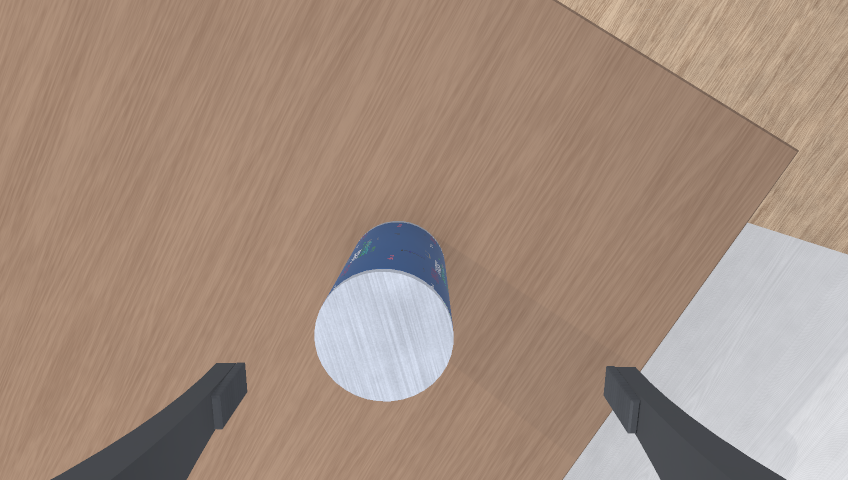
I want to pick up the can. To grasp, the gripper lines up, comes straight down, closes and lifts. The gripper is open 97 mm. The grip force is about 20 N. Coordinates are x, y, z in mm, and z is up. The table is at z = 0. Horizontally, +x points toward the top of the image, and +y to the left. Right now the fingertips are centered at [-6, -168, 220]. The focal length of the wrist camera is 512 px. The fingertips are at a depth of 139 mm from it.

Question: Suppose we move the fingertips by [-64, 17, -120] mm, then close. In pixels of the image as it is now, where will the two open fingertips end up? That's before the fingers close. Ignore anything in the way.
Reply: [302, 377] and [486, 379]

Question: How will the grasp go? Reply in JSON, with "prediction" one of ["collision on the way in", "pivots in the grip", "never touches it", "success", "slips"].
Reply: {"prediction": "slips"}
